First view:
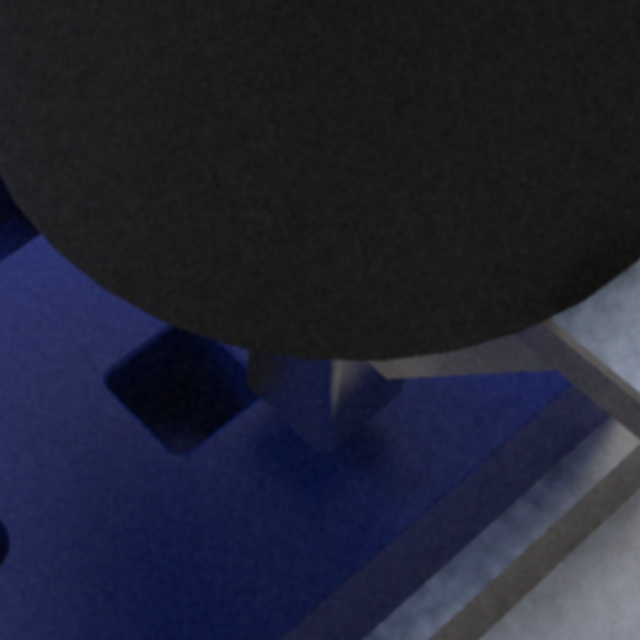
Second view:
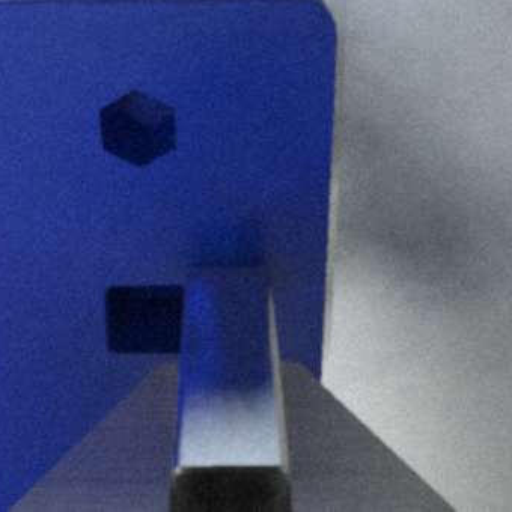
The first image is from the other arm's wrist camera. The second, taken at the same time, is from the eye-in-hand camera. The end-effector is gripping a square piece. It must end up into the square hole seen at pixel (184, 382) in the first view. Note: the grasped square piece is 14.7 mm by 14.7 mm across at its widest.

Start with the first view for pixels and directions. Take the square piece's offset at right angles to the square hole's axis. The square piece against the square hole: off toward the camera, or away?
toward the camera
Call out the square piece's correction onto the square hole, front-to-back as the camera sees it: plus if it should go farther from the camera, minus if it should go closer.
+3 mm
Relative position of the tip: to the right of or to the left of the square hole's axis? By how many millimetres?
18 mm right
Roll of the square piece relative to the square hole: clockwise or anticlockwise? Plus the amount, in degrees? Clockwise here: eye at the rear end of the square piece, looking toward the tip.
0°
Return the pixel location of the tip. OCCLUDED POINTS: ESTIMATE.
(324, 386)
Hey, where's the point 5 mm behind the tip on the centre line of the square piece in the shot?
(326, 365)
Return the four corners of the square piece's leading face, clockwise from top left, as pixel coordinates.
(247, 382), (324, 320), (401, 389), (323, 454)
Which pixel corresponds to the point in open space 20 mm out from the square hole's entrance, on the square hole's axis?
(186, 295)
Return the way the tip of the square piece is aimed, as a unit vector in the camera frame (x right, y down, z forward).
[0.01, 0.63, 0.78]
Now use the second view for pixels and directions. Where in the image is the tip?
(228, 300)
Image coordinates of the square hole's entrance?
(148, 322)
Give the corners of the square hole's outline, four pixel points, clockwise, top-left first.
(104, 287), (188, 286), (190, 355), (110, 355)
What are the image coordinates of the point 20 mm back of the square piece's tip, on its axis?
(229, 383)
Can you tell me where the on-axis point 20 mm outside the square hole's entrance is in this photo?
(137, 397)
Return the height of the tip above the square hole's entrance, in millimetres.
7
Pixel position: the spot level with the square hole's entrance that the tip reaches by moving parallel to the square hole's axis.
(228, 277)
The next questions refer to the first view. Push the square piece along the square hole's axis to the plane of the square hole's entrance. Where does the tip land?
(319, 415)
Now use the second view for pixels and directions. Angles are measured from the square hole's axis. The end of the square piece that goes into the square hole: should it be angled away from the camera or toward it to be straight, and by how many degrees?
Away from the camera, 2°
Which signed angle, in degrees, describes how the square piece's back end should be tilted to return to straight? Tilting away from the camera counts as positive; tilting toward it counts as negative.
-2°
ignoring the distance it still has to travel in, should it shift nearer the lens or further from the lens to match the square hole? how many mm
further from the lens, 11 mm
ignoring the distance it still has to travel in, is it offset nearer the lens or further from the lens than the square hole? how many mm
nearer the lens, 11 mm
